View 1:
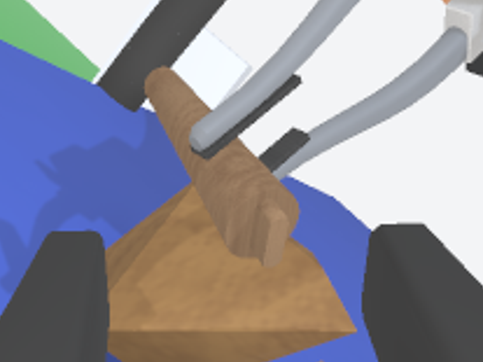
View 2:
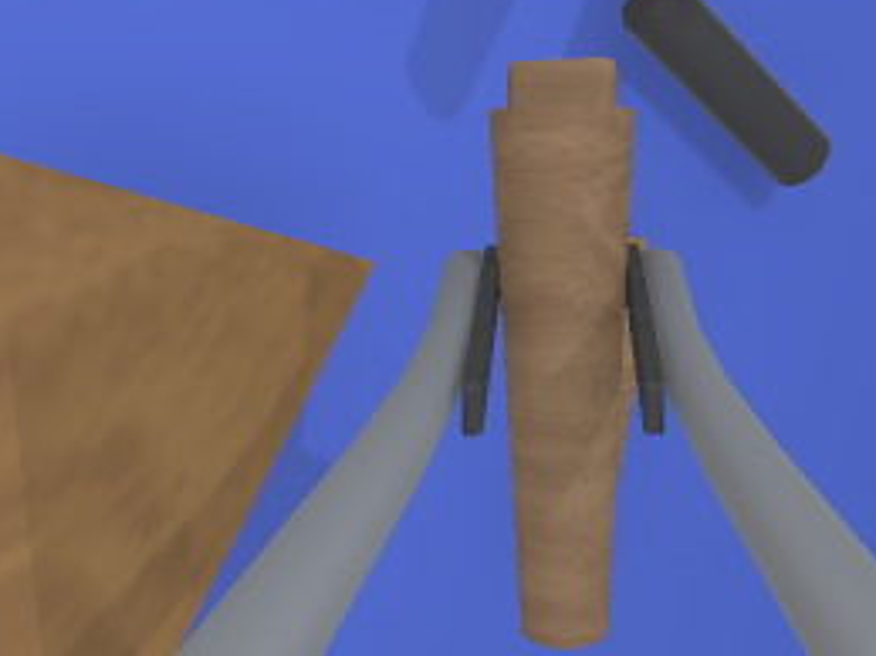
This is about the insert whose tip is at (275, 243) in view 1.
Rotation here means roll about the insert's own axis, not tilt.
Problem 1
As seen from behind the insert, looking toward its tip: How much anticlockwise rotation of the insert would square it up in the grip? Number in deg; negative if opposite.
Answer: -18.2
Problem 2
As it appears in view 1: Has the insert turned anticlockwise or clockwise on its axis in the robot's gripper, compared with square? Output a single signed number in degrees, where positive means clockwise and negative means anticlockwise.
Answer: 18.2
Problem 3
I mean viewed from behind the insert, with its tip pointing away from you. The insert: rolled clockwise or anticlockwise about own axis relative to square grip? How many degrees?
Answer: 18.2° anticlockwise
